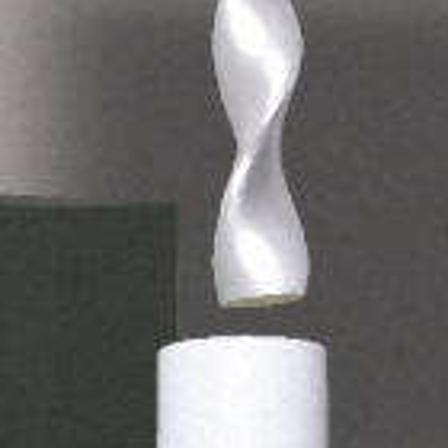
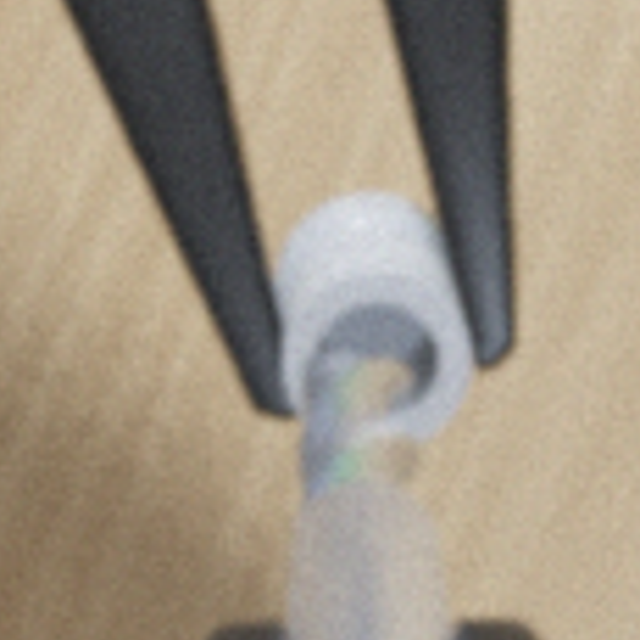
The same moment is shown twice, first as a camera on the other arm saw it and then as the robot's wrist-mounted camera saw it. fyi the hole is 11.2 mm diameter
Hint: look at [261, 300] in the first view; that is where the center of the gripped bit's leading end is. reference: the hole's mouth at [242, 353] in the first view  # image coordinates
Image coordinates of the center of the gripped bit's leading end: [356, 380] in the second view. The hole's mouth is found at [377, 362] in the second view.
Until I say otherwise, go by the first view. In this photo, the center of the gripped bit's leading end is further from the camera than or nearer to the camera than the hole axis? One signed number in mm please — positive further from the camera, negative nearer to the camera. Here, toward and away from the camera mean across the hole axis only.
-0.1
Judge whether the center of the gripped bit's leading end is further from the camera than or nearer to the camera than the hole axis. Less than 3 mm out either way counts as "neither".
neither
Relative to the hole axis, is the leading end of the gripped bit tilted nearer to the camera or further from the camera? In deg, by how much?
0 degrees
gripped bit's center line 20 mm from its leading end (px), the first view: [259, 116]
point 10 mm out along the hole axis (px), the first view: [242, 257]
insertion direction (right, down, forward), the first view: [-0.02, 0.86, -0.51]
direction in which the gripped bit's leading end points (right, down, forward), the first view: [-0.02, 0.86, -0.51]
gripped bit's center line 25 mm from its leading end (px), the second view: [360, 453]
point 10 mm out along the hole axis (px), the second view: [379, 388]
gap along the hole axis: 5.4 mm
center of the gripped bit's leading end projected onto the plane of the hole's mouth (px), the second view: [356, 367]
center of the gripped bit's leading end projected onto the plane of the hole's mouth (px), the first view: [261, 352]
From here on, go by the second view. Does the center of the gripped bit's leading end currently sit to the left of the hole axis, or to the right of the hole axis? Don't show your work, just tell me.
left
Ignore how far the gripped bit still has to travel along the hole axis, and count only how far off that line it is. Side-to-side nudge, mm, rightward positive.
1.9 mm
